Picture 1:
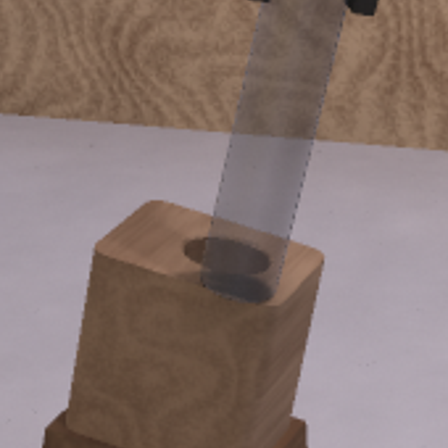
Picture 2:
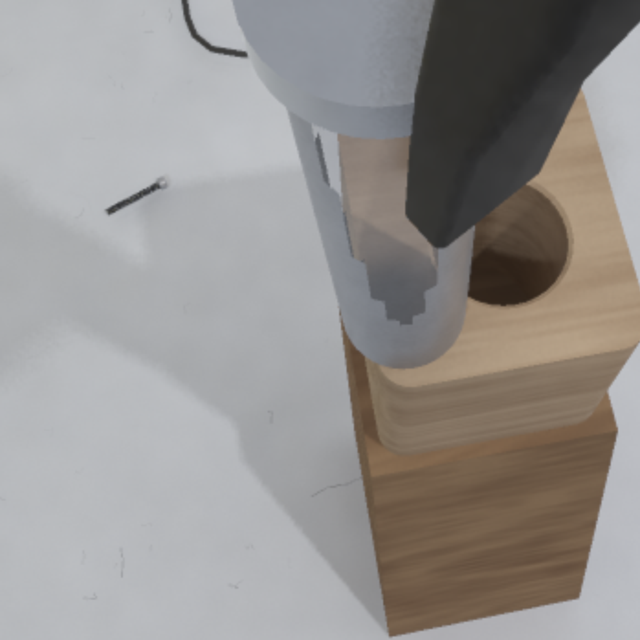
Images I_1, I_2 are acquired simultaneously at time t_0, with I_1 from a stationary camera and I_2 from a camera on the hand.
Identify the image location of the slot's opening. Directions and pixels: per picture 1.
(227,253)
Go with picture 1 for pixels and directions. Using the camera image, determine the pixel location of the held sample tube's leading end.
(237,285)
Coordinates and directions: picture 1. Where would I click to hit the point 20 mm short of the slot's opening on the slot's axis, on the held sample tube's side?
(239,189)
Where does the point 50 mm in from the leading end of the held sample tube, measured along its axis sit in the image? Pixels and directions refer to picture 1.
(276,122)
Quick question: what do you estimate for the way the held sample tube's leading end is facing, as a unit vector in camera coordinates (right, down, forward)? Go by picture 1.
[-0.25, 0.84, 0.49]
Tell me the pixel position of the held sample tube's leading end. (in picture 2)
(403,308)
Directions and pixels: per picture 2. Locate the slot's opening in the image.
(500,238)
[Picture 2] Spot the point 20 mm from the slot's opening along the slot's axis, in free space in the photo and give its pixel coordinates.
(511,193)
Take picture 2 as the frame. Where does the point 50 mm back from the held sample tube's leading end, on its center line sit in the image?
(396,211)
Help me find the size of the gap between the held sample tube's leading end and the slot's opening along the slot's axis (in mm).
0.8 mm
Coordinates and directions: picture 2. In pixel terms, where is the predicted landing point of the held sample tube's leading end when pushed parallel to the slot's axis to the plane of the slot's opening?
(403,310)
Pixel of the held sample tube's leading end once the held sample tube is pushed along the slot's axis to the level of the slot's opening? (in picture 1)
(237,287)
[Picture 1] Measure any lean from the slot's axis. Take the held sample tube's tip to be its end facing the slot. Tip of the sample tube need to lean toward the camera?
Yes
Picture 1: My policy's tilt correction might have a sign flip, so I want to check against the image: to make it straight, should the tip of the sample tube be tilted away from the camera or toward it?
The tip should be tilted toward the camera.
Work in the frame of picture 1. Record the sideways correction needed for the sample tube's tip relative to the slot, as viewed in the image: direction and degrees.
Right, 2°
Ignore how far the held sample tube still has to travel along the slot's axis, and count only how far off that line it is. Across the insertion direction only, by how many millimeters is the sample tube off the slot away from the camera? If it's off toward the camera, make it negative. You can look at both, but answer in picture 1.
-21.8 mm
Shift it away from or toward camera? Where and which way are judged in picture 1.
Away
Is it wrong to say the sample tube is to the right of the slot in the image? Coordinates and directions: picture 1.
No
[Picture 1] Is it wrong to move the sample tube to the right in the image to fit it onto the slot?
Yes
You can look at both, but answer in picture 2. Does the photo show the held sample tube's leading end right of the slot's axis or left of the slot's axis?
left
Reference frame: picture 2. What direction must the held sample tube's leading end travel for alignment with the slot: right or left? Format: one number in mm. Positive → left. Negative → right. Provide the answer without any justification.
-15.1
